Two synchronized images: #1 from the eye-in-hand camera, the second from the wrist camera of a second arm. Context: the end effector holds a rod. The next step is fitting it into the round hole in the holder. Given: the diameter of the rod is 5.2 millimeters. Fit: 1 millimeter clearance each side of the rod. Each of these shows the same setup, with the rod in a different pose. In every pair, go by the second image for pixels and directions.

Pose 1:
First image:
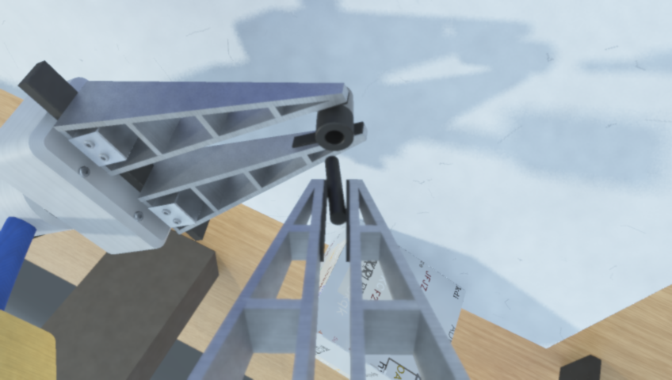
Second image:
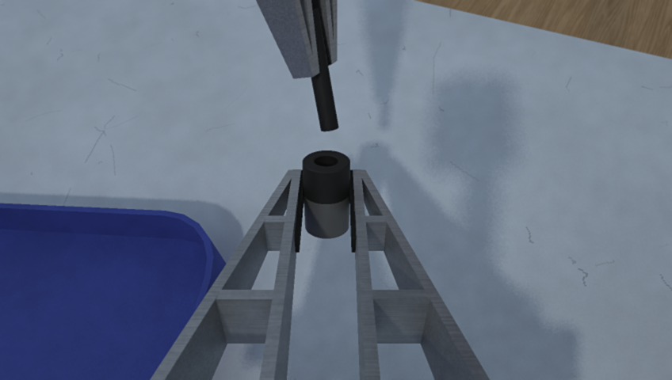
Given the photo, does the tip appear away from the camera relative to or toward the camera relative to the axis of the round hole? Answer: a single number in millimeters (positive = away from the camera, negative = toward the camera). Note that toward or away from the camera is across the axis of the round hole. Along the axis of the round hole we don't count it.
-1.4
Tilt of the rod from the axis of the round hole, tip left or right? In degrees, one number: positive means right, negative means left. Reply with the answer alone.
10
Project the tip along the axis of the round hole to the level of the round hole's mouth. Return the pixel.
(330, 162)

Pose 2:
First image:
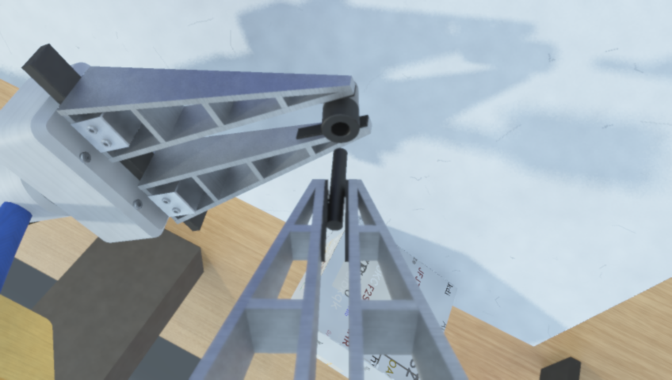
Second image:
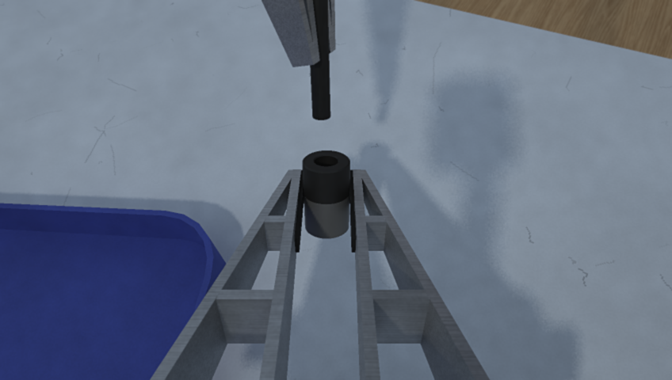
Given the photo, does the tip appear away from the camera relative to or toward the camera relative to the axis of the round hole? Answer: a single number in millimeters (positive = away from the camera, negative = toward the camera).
0.6
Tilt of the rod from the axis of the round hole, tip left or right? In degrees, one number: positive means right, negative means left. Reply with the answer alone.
1
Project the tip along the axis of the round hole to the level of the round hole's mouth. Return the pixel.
(322, 159)

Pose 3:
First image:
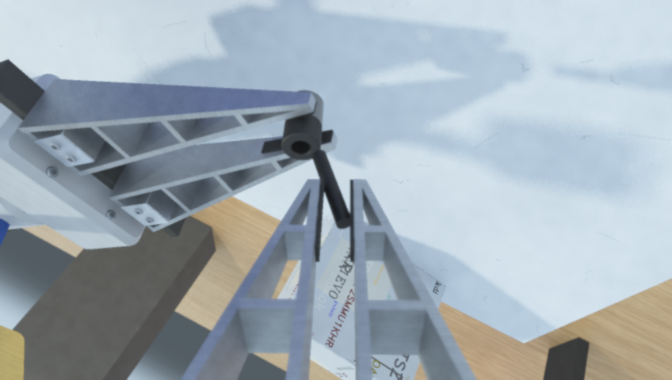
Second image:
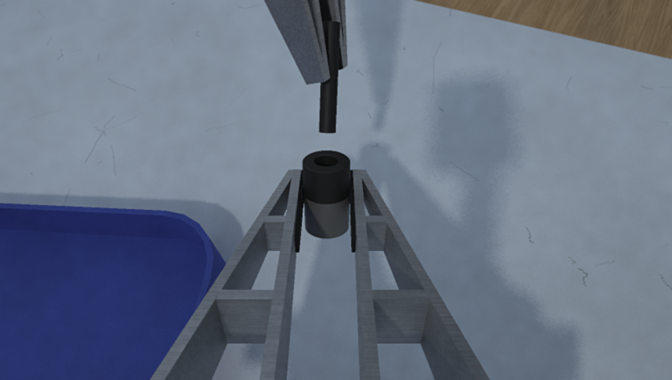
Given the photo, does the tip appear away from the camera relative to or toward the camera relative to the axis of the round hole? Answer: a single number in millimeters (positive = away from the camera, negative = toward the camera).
7.5
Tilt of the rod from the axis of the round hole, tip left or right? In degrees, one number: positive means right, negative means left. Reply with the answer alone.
-3
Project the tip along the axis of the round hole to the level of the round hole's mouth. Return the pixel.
(327, 149)

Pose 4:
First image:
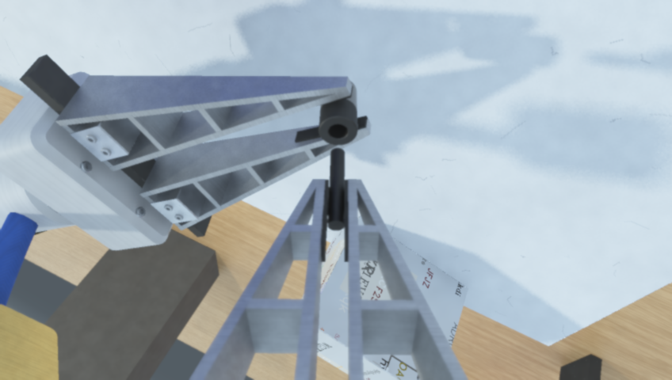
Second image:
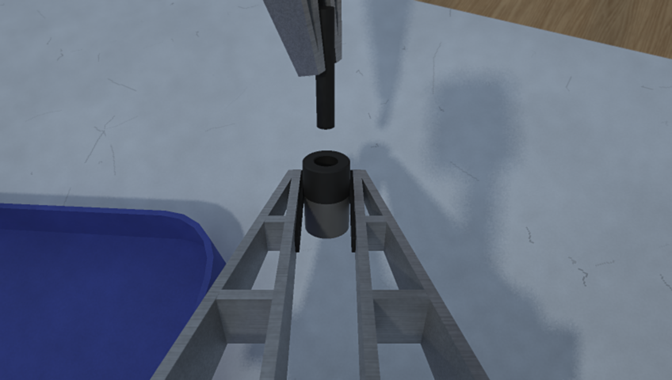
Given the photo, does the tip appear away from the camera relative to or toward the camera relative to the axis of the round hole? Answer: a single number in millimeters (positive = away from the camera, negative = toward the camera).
0.0
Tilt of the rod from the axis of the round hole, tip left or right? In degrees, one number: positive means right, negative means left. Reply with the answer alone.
0
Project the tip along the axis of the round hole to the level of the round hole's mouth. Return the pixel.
(326, 160)
